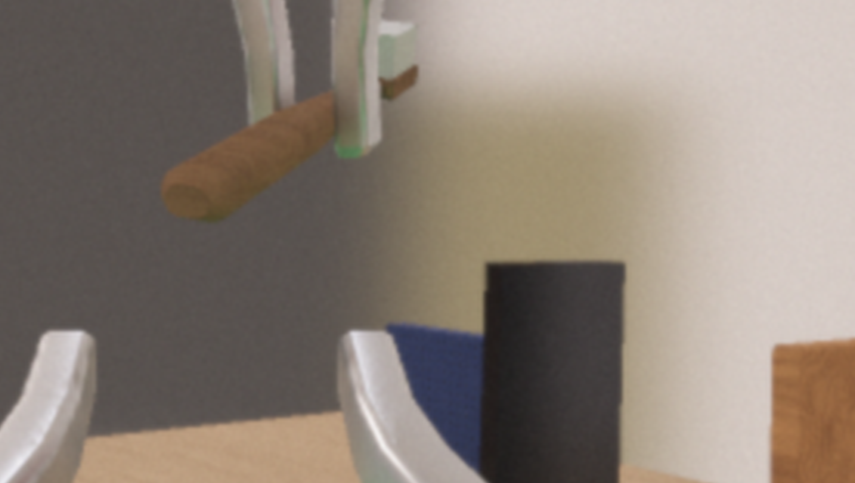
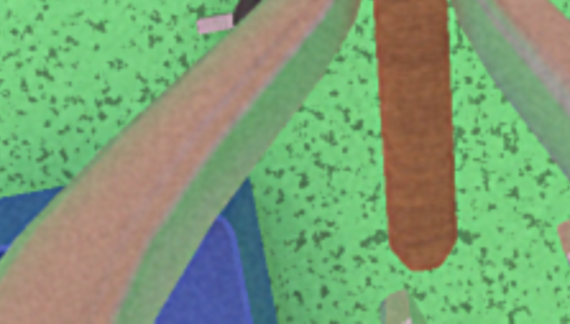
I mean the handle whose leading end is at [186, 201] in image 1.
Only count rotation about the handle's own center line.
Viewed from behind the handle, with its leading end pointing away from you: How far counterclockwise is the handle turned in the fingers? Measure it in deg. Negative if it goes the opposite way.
9

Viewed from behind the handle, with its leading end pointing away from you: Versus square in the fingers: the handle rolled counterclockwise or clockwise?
Counterclockwise

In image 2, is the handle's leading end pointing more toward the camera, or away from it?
Away

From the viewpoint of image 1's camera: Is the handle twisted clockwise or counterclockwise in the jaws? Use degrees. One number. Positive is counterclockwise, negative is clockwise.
-9
